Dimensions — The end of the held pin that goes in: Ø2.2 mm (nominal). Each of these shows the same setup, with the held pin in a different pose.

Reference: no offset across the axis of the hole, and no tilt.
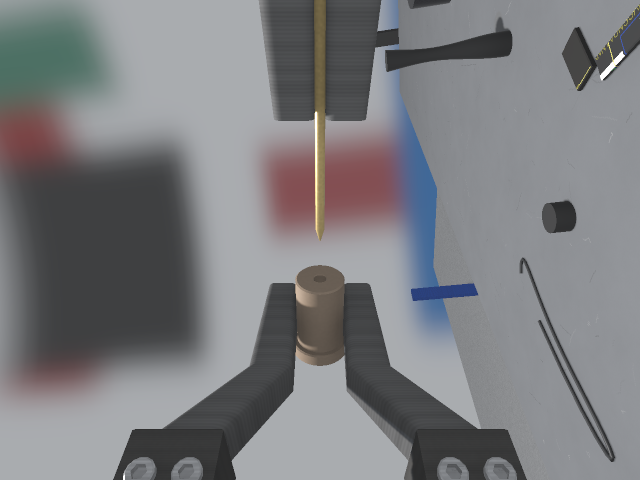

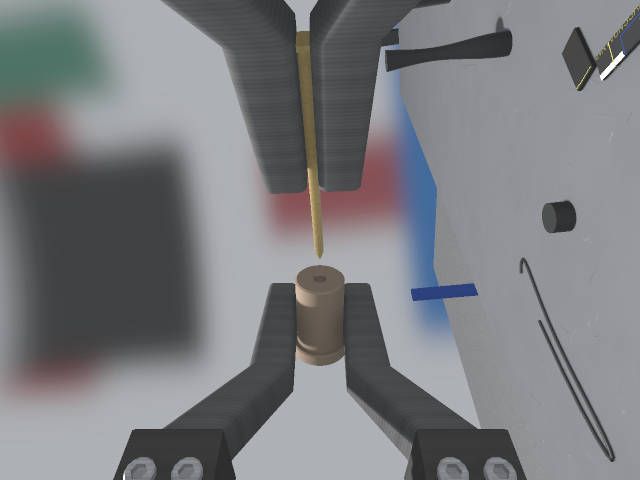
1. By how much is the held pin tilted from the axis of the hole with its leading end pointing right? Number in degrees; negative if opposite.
3
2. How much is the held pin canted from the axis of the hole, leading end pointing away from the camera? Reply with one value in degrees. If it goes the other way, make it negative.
21
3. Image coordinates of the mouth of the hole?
(319, 278)
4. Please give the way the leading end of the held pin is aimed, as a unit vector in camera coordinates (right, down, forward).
[0.04, 0.62, 0.78]

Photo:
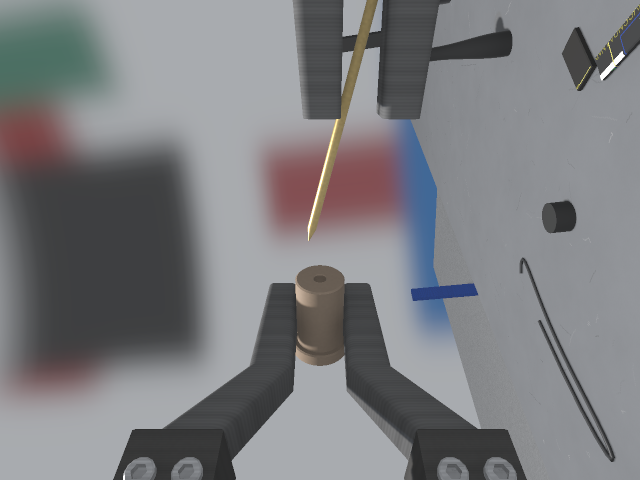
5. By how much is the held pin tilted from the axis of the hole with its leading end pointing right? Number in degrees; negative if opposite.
-15
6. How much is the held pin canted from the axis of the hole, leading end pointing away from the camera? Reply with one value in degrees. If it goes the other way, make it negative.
-9
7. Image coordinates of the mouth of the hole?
(319, 278)
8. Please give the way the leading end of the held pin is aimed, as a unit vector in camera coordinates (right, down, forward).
[-0.25, 0.90, 0.35]

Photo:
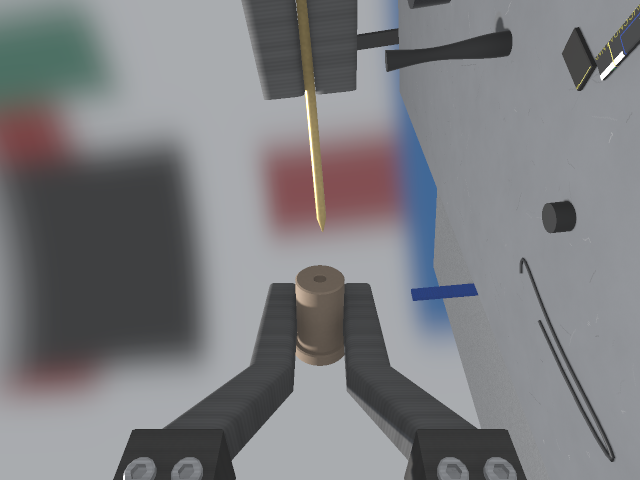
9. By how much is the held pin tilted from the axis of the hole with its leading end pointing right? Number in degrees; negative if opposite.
5
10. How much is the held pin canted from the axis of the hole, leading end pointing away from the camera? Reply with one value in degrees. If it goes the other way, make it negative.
-11
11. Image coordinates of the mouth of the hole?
(319, 278)
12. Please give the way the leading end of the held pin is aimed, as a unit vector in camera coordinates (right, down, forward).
[0.09, 0.94, 0.33]

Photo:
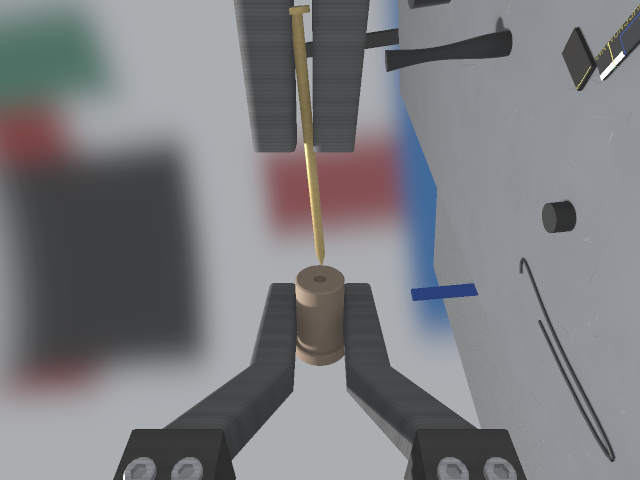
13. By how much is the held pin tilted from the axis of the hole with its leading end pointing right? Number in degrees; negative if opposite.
5
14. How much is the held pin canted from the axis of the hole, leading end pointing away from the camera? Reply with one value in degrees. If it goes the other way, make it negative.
3
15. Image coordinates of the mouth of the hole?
(319, 278)
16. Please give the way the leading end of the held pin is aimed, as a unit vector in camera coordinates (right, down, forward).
[0.08, 0.84, 0.54]

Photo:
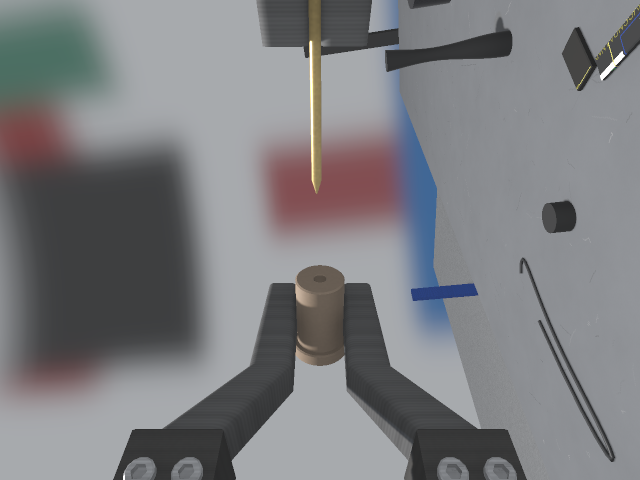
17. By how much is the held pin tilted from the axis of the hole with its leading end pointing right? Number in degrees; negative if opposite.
0
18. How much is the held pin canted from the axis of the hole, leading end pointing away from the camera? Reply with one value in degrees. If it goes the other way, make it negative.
2
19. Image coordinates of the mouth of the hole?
(319, 278)
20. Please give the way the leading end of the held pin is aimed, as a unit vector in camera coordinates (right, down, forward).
[0.01, 0.84, 0.54]

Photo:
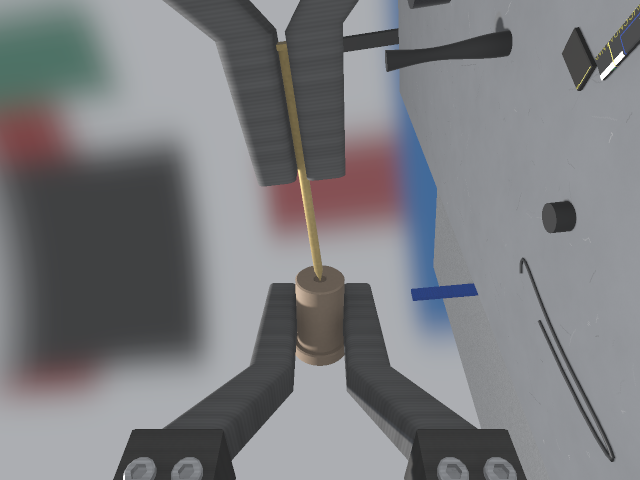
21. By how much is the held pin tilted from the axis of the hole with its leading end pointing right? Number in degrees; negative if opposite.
7
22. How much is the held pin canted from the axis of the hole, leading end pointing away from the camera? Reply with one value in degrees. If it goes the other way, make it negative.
2
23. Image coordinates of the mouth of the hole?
(319, 278)
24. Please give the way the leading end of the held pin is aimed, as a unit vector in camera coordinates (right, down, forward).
[0.12, 0.84, 0.53]

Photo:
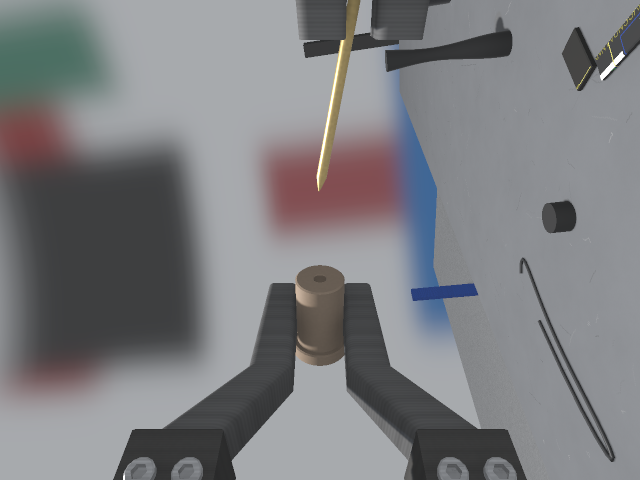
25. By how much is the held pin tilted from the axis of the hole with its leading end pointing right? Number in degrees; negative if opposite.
-10
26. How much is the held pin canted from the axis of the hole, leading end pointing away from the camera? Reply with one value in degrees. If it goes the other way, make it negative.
0
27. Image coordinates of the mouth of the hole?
(319, 278)
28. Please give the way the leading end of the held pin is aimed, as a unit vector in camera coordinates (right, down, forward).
[-0.17, 0.85, 0.50]
